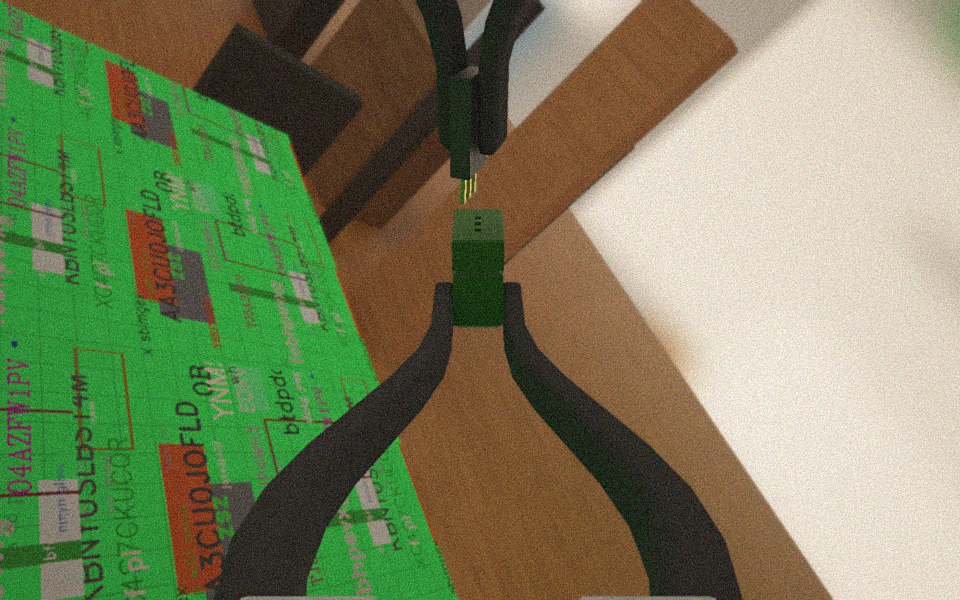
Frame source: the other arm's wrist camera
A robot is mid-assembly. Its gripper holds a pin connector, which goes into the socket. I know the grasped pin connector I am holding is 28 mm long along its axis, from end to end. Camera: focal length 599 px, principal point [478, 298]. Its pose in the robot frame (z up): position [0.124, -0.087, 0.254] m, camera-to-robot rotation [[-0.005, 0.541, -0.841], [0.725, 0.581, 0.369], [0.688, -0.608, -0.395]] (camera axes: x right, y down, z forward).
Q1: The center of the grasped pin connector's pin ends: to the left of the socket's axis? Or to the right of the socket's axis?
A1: left

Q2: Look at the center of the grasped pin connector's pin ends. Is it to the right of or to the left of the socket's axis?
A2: left

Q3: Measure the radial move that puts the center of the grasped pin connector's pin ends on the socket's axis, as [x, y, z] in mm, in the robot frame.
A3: [1.5, 1.6, 1.6]

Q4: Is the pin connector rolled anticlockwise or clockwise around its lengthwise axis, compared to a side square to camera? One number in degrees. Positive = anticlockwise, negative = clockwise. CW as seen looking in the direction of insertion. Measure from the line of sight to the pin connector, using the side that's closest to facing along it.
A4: -19

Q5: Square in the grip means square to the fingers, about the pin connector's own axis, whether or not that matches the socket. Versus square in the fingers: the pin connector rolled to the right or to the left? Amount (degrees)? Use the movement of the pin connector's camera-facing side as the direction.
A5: 0°

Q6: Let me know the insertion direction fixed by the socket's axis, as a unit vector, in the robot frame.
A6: [0.03, 0.69, -0.72]

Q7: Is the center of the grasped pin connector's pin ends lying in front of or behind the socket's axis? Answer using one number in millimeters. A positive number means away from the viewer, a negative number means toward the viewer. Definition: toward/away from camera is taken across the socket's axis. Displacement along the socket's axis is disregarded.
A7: +1.6

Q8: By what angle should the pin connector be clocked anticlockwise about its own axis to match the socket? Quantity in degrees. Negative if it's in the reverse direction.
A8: +18
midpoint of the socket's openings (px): [478, 223]
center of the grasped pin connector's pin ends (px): [468, 197]
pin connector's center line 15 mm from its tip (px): [469, 132]
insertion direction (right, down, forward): [0.00, 0.86, 0.51]
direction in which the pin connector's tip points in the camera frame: [-0.02, 0.84, 0.54]
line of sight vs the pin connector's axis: 67°
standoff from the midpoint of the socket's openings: 5.9 mm
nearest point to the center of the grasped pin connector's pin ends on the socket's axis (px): [478, 200]
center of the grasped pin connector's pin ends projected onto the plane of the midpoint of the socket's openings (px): [468, 221]
